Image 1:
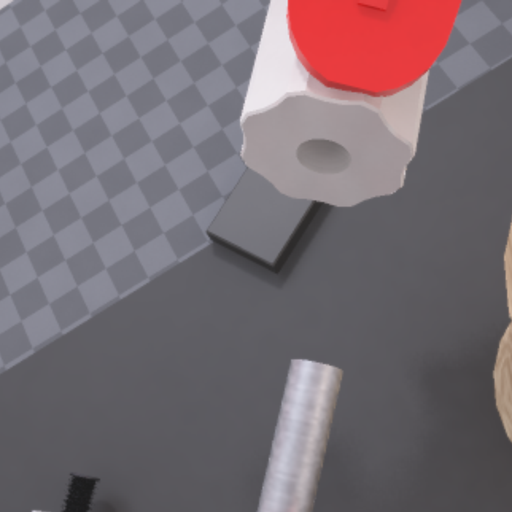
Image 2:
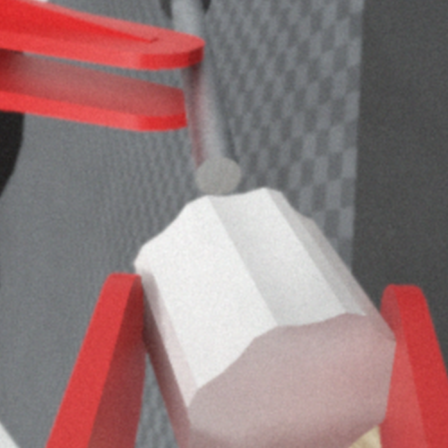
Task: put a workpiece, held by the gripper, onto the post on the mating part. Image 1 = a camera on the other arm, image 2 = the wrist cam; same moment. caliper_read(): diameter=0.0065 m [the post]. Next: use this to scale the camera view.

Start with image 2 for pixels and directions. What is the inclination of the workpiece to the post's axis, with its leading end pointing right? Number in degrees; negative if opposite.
-12.4
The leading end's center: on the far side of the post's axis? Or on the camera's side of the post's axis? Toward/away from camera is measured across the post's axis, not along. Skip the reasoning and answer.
camera's side
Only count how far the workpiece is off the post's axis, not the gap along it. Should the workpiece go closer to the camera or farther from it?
Farther
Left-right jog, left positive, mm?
-1.0 mm
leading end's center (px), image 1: (323, 157)
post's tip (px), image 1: (317, 365)
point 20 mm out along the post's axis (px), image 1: (352, 208)
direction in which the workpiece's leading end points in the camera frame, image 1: [-0.20, 0.94, -0.28]
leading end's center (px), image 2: (226, 269)
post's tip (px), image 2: (218, 176)
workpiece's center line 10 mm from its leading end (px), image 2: (259, 333)
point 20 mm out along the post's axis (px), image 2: (235, 272)
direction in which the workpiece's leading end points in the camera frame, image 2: [-0.34, -0.46, 0.82]
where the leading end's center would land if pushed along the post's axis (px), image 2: (205, 147)
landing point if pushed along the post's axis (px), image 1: (278, 355)
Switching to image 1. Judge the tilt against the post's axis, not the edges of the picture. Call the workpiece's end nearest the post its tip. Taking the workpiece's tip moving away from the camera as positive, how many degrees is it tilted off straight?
-12.5°
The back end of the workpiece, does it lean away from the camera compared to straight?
Yes
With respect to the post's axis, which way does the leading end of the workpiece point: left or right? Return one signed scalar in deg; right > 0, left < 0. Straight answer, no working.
+1.2
